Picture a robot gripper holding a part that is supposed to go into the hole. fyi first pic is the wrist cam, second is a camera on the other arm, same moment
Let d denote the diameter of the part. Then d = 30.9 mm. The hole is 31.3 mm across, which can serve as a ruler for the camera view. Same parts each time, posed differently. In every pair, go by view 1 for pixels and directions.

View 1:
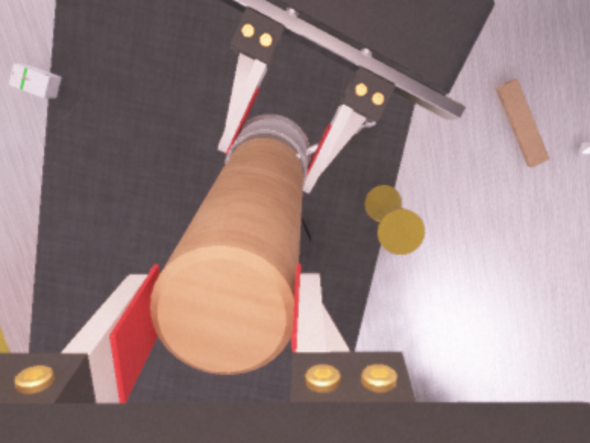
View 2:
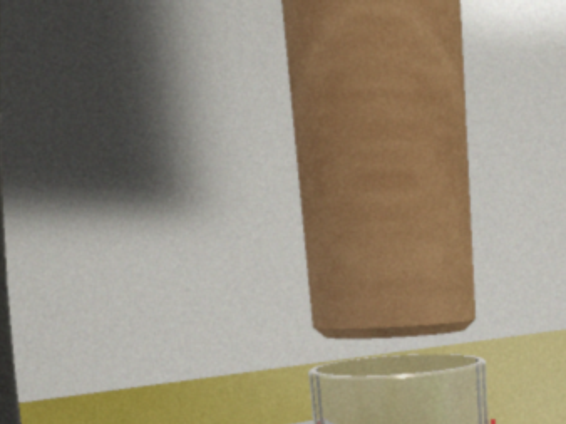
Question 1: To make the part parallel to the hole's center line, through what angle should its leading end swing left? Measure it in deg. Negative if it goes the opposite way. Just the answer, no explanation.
0
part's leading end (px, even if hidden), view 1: [264, 175]
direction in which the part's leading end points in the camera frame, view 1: [-0.01, -0.37, 0.93]

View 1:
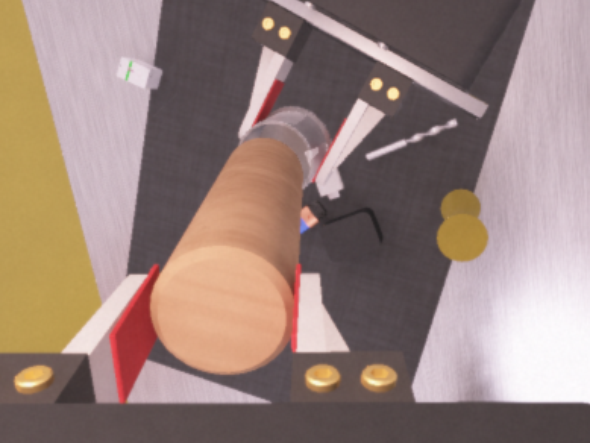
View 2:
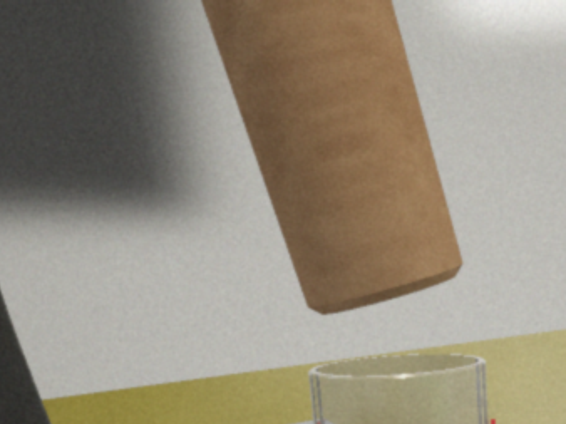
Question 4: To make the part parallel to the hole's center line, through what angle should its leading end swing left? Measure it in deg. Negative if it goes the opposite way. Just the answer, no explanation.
-14
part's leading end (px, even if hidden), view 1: [264, 175]
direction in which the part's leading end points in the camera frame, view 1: [-0.01, -0.37, 0.93]

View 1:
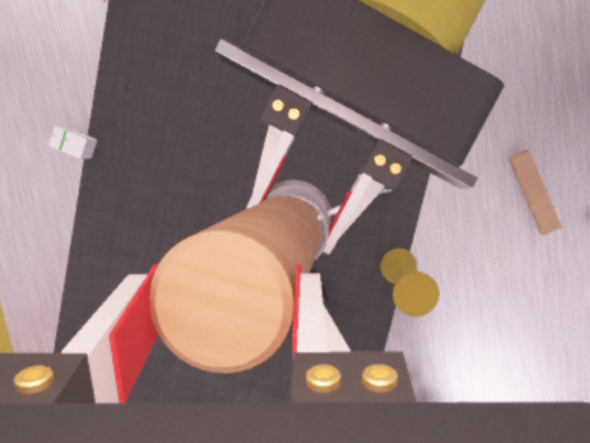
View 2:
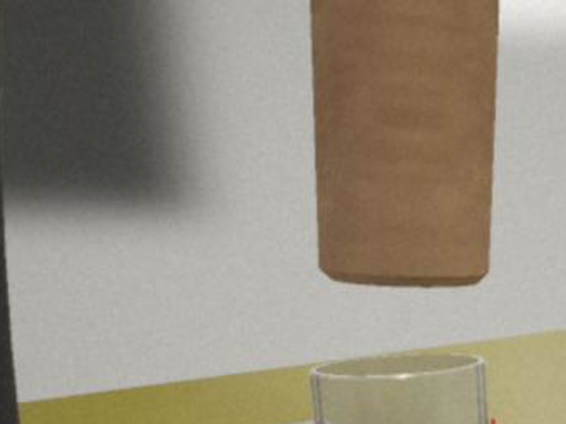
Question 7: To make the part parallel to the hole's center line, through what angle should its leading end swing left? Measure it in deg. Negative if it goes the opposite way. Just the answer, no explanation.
2
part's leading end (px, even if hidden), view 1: [284, 232]
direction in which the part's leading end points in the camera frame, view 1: [0.06, -0.16, 0.99]

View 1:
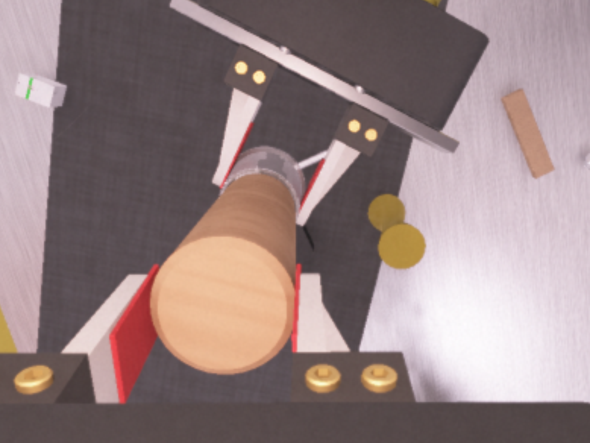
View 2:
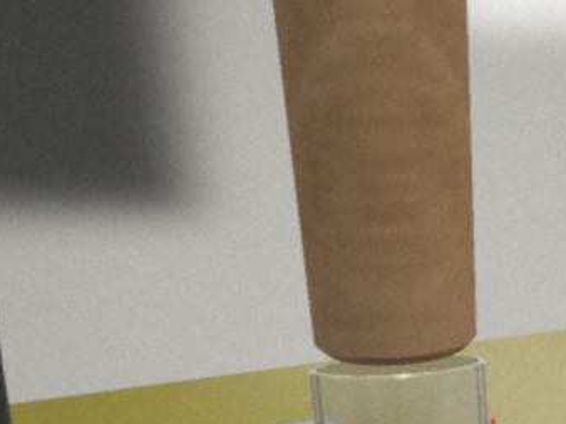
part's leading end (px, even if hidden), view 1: [257, 210]
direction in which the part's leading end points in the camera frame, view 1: [-0.04, -0.24, 0.97]

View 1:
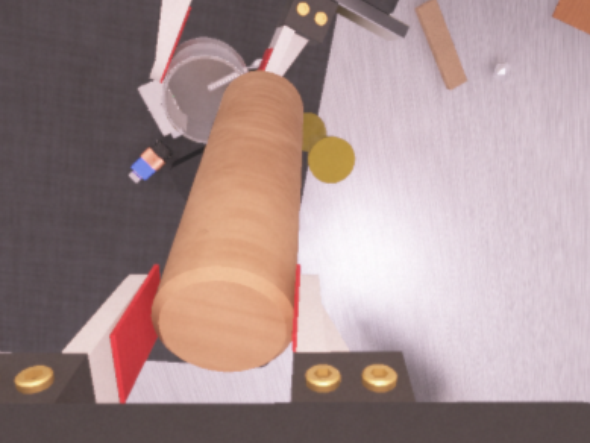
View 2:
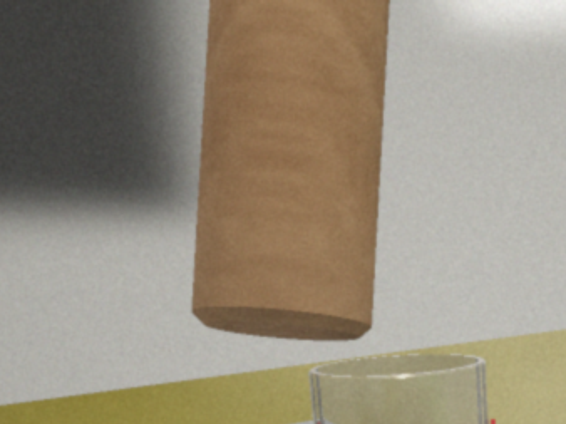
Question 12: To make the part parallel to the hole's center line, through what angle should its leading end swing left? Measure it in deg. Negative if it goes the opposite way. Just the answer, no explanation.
10
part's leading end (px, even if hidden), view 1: [262, 109]
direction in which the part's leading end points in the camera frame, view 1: [0.00, -0.59, 0.81]

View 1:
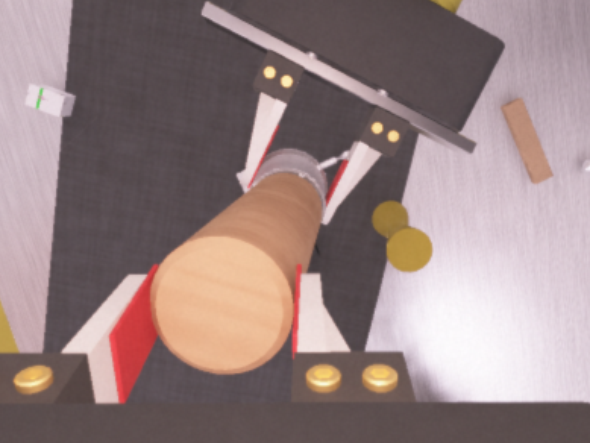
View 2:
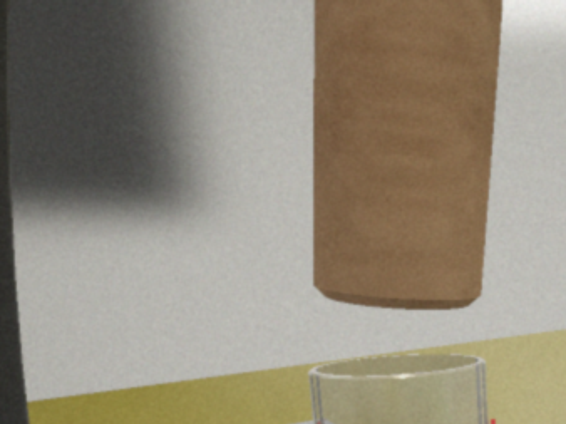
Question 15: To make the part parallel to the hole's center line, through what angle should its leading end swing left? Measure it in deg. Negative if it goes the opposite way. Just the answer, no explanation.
5
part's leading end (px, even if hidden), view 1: [284, 210]
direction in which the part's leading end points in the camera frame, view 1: [0.07, -0.24, 0.97]
